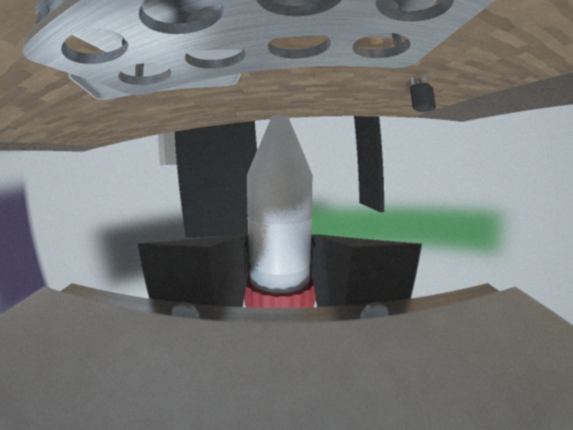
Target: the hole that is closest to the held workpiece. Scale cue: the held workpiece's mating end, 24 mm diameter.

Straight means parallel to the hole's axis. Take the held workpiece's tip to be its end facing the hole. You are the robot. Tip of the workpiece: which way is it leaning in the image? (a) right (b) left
a
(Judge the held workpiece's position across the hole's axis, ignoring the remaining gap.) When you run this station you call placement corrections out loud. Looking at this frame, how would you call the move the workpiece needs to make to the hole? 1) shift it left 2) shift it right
2
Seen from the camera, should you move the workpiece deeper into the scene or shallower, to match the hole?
Deeper
